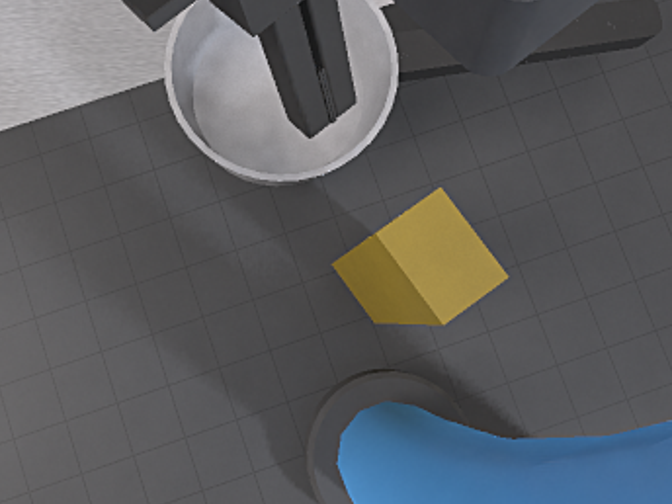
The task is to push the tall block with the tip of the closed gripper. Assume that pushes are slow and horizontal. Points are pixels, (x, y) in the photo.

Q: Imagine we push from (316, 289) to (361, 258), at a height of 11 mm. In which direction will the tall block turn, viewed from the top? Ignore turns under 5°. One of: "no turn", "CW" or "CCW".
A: CW
